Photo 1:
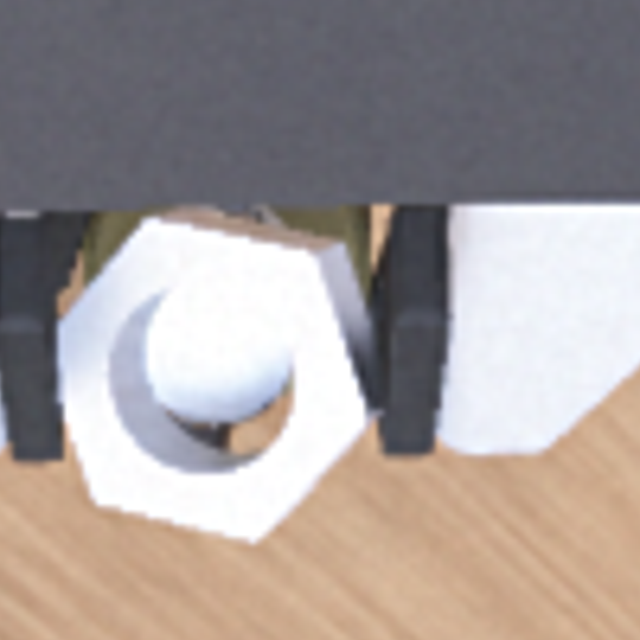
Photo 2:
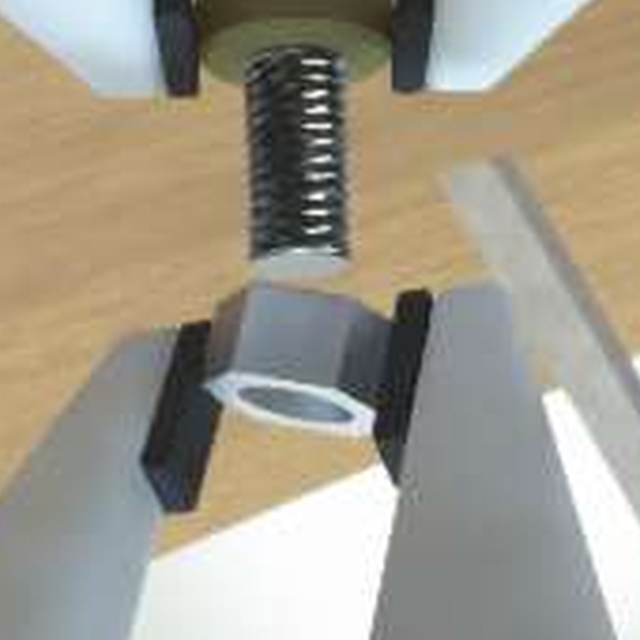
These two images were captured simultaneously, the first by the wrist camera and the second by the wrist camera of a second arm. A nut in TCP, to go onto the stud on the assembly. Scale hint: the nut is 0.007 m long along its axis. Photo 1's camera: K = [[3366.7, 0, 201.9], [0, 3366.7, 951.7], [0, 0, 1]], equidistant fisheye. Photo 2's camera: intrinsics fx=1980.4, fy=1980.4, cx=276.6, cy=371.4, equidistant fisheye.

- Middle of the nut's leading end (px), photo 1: (239, 359)
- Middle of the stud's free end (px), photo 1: (214, 349)
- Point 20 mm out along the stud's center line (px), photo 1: (195, 474)
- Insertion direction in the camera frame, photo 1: [0.04, -0.42, 0.90]
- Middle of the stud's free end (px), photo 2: (300, 265)
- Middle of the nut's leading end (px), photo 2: (315, 315)
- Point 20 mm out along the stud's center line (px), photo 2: (306, 537)
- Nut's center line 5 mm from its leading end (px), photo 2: (300, 381)
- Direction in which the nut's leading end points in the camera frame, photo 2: [0.22, -0.94, 0.25]
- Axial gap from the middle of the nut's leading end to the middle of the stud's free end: 4 mm
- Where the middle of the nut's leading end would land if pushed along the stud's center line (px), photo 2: (314, 262)
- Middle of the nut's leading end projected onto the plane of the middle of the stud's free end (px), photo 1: (241, 337)
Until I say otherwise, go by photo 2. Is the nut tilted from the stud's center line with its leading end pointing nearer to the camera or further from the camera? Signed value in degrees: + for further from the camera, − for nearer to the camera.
3
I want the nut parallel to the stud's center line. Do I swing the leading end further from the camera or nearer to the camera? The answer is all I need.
Nearer
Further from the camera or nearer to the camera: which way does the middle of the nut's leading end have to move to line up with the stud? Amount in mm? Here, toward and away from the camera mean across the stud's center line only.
1 mm further
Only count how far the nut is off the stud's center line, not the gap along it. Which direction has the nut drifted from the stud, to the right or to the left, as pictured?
It has drifted to the right.
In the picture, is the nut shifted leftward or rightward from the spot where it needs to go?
It's shifted rightward.
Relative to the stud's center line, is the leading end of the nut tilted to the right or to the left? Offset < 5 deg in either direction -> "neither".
Right
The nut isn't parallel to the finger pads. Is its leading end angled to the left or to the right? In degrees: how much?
14 deg right
